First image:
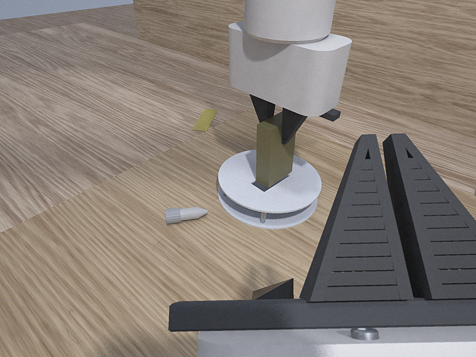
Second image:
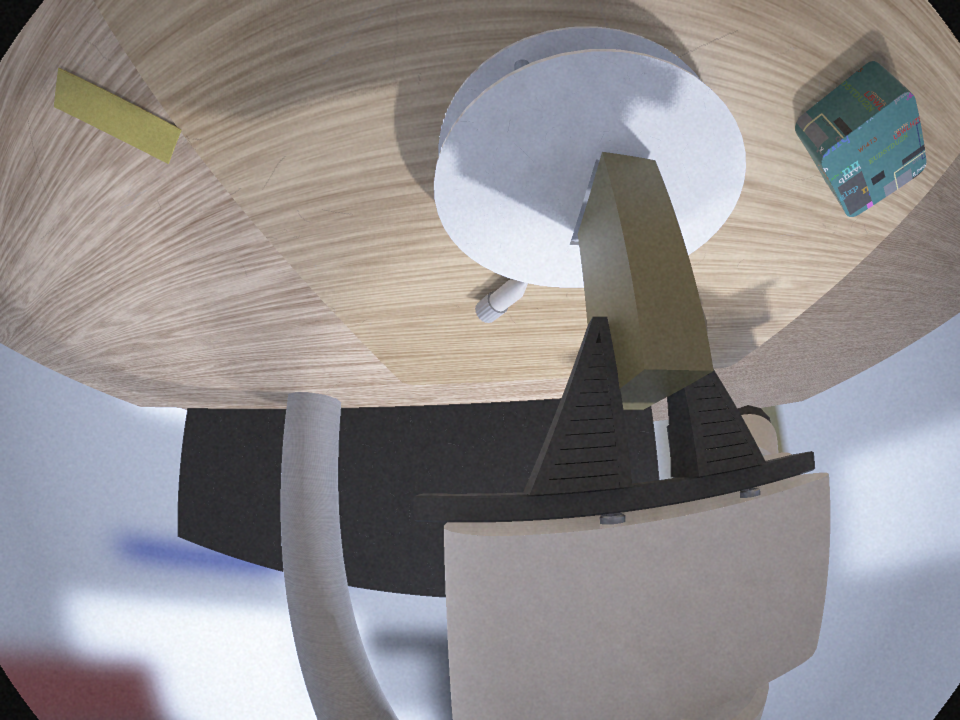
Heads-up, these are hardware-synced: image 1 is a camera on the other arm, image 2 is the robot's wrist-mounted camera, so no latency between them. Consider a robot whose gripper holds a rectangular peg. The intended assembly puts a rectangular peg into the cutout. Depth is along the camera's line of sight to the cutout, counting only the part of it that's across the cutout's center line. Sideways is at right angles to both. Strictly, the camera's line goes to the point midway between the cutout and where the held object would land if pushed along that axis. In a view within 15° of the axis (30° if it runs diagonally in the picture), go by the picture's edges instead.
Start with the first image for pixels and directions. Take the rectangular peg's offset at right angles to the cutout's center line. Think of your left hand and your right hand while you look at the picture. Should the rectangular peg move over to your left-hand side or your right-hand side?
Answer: It should move over to the left-hand side.
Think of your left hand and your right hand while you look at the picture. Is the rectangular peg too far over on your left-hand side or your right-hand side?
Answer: It's too far over on the right-hand side.
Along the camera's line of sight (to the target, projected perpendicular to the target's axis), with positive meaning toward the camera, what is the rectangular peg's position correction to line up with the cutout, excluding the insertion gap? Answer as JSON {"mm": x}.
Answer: {"mm": 4.6}
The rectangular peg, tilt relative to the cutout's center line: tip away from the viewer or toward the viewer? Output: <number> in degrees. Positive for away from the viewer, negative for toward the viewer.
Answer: 0
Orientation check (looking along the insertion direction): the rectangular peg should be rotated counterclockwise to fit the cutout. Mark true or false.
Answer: False
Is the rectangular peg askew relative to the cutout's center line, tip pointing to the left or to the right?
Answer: right
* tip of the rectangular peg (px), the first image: (274, 176)
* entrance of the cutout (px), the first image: (270, 179)
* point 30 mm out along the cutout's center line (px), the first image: (273, 155)
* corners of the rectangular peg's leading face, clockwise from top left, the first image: (255, 181), (279, 165), (292, 171), (268, 187)
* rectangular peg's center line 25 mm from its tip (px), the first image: (275, 156)
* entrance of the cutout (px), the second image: (607, 209)
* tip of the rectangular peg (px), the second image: (613, 200)
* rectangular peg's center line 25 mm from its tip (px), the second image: (626, 260)
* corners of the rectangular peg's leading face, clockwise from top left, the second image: (602, 151), (655, 160), (620, 238), (577, 234)
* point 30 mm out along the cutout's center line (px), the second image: (627, 279)
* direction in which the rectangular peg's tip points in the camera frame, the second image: [0.03, -0.95, 0.32]
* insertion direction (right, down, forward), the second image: [-0.02, -0.94, 0.35]
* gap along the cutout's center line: 1.3 mm
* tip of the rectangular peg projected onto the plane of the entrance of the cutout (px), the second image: (612, 197)
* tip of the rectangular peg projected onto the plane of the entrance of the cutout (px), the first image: (274, 177)
